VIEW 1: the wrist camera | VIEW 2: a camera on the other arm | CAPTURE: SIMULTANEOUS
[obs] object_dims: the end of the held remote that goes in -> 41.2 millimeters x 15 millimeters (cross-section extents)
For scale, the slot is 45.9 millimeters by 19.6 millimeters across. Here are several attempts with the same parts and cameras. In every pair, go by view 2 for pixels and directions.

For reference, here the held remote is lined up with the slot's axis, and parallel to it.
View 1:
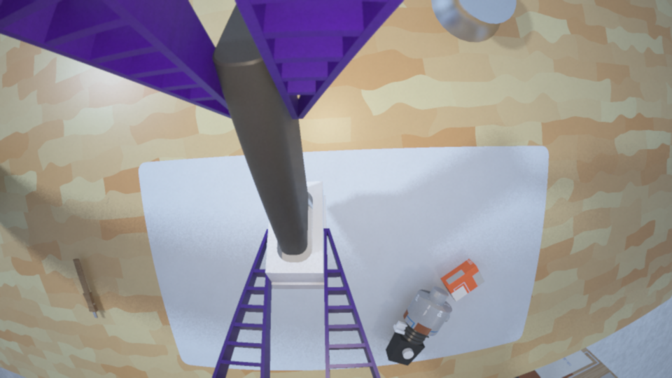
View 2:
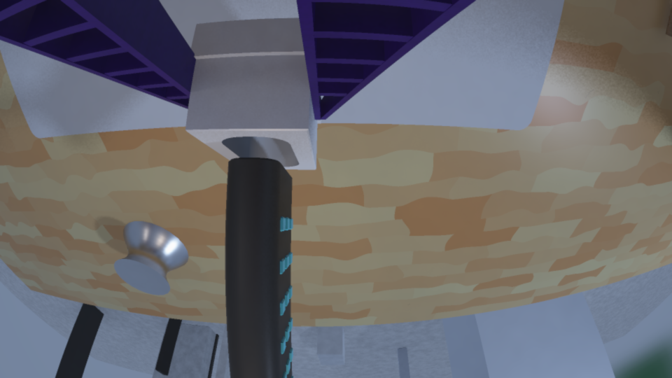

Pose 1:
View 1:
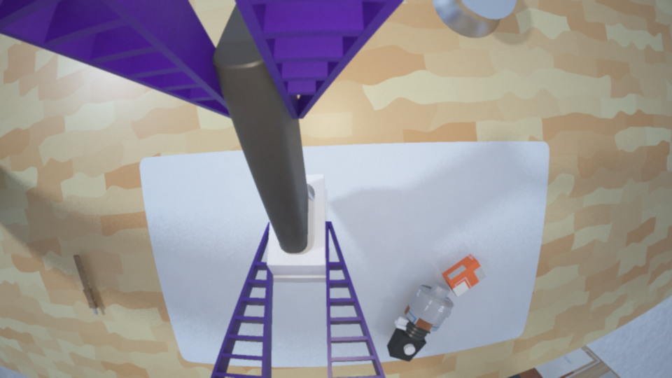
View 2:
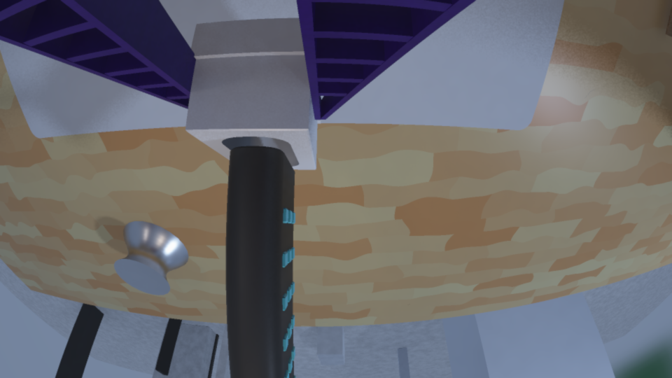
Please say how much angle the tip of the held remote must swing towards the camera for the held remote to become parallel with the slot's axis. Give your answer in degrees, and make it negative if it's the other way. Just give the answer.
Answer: +1
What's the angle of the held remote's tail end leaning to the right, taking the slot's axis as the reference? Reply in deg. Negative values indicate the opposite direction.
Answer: 0
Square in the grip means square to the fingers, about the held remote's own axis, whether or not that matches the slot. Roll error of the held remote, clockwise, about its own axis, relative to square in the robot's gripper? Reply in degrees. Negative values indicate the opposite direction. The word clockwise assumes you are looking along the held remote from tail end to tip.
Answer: 0
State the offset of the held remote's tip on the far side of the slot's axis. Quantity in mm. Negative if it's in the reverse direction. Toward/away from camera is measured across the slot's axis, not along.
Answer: -2.7
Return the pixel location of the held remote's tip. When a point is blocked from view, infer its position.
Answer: (266, 161)
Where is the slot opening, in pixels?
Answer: (265, 155)
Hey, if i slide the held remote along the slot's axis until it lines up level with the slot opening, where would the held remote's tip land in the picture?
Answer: (267, 153)
